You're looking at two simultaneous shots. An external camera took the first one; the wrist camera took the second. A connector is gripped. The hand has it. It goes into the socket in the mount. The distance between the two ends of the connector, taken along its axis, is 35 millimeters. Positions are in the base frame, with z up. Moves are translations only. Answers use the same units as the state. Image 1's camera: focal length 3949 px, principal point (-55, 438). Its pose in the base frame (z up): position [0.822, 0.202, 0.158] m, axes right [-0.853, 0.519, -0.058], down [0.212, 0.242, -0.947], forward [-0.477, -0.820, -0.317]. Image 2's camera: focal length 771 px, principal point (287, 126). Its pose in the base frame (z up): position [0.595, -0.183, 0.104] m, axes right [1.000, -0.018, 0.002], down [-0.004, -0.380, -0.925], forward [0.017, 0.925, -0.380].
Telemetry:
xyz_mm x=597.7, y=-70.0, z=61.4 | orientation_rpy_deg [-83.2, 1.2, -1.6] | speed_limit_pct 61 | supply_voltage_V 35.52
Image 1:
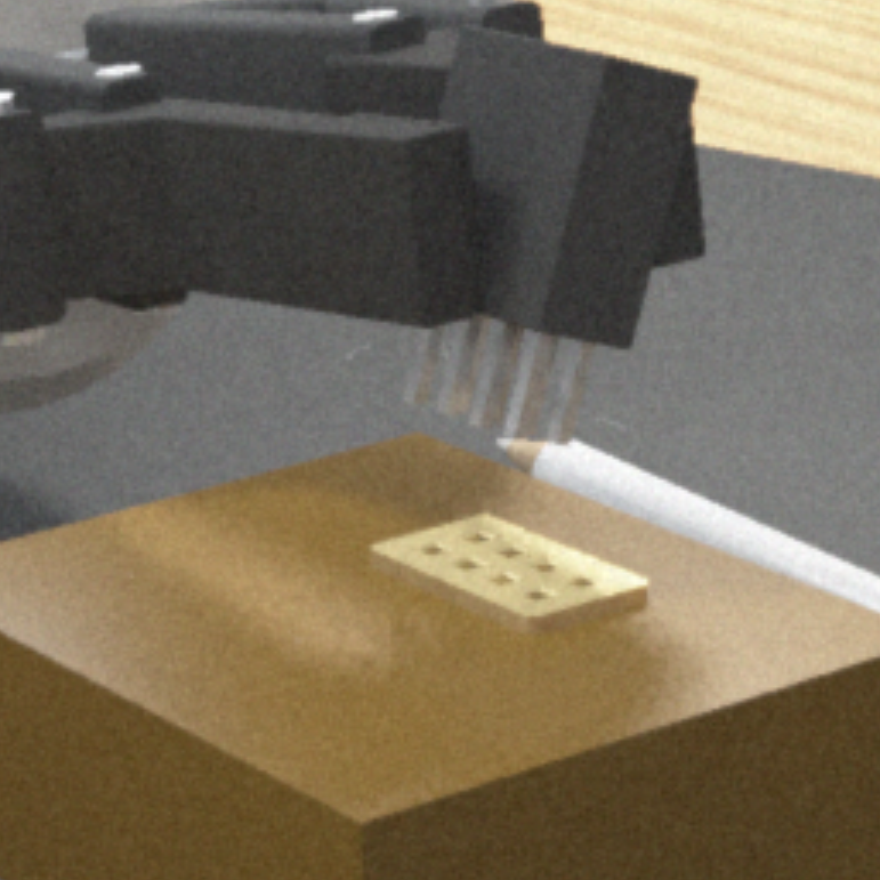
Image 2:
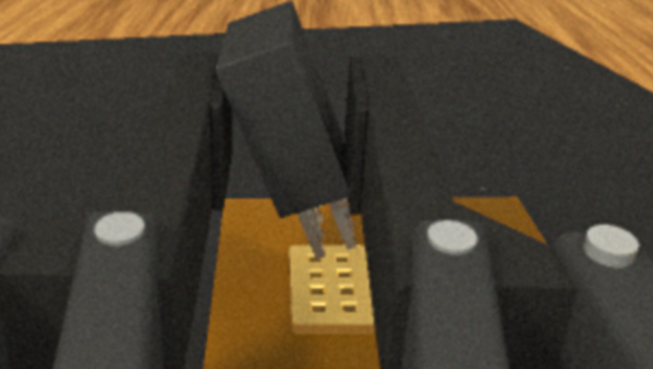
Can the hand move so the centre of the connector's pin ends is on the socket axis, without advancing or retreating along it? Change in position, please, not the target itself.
x=0.1, y=3.0, z=0.0

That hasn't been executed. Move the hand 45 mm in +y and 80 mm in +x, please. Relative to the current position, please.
x=80.0, y=45.0, z=0.0

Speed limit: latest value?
61%
